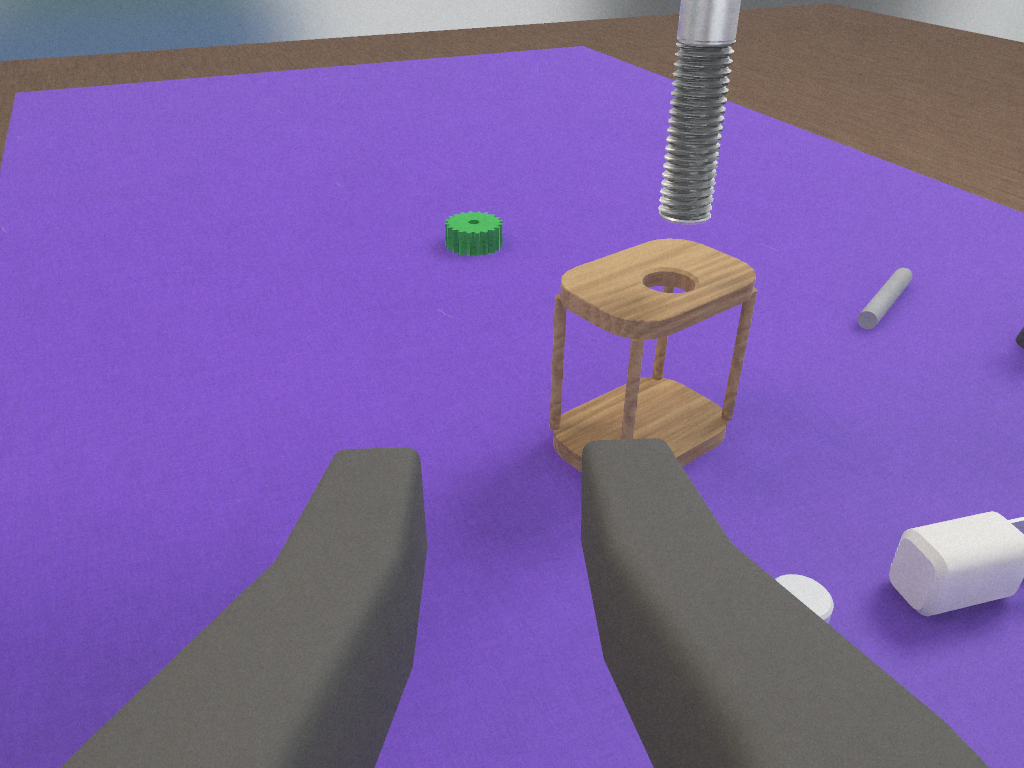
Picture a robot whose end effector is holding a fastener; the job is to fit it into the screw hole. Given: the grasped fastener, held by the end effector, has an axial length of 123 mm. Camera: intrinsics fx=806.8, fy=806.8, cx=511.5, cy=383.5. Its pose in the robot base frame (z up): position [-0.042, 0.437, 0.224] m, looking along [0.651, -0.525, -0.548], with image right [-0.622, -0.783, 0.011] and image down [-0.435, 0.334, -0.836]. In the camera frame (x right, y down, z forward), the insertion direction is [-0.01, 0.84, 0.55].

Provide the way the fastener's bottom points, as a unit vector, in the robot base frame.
[-0.03, 0.02, -1.00]
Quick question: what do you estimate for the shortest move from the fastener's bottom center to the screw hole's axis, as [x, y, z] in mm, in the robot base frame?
[4.4, -1.4, 0.0]
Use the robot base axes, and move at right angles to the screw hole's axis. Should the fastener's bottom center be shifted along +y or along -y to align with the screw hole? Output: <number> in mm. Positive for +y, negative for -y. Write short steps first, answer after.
Move right ≈ -2.5 mm, along [-0.78, -0.63, 0.00]
Move to the far side ≈ 3.9 mm, along [0.63, -0.78, 0.00]
y: -2.5 × -0.63 + 3.9 × -0.78 = -1.5 mm
=> -1.5
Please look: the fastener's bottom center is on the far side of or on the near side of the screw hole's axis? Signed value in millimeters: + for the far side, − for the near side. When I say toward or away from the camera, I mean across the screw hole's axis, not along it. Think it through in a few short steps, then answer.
Bottom at (684, 216), screw hole at (669, 279)
Gap along the axis ≈ 28.6 mm
Pushed straight in, it lands at (674, 284)
Its miss has a component of 4.2 px to the near side
Scale that way ≈ 1.08 px/mm
Offset = 4.2 / 1.08 = 3.9 mm
=> -3.9
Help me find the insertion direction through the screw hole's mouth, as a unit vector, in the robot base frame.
[0.00, 0.00, -1.00]
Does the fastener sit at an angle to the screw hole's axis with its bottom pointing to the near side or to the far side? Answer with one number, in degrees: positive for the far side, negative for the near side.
-2
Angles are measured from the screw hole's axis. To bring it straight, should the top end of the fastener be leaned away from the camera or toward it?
Lean it 2 degrees toward the camera.
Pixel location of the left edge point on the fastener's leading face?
(660, 214)
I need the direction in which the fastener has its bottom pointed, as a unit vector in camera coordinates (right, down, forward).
[-0.01, 0.86, 0.52]
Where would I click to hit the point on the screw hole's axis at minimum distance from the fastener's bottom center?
(677, 212)
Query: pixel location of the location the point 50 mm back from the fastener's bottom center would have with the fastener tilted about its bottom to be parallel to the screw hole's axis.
(702, 78)
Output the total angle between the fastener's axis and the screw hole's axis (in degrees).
2°
